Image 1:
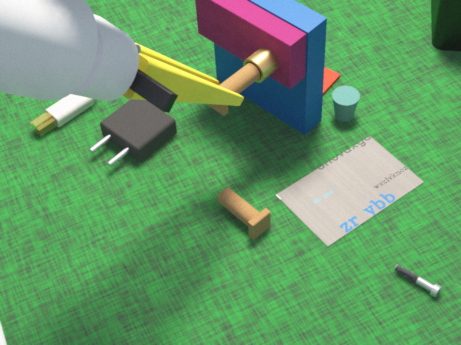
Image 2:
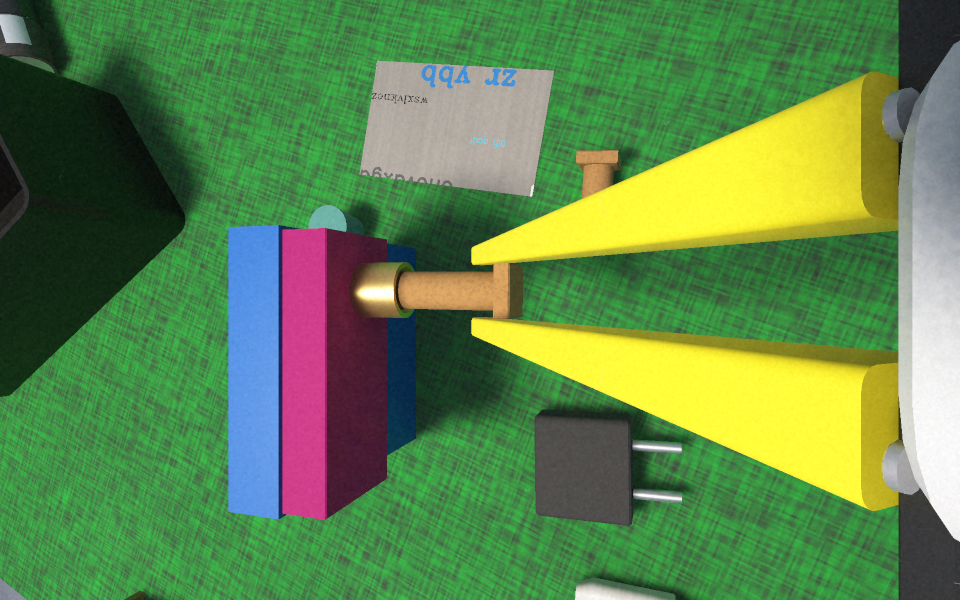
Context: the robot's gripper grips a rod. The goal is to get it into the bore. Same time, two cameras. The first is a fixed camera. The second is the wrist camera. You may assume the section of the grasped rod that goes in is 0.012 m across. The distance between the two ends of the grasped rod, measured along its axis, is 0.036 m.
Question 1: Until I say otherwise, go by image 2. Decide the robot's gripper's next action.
It's lined up and straight, so guide it straight in.
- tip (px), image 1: (253,71)
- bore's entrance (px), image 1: (253,71)
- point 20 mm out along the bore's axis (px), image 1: (232,87)
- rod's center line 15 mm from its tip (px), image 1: (237,83)
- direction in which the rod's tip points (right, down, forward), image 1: [0.69, -0.57, 0.44]
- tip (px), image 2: (406,290)
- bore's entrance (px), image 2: (406,290)
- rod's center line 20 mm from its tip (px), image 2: (465,290)
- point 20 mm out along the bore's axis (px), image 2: (464,290)
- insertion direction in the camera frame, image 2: [-0.95, 0.00, 0.32]
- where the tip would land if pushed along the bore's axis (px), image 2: (406,290)
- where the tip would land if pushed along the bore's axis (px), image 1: (253,70)
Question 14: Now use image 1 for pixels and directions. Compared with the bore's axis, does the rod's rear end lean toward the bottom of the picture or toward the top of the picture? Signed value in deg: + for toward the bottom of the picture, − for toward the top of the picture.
-1
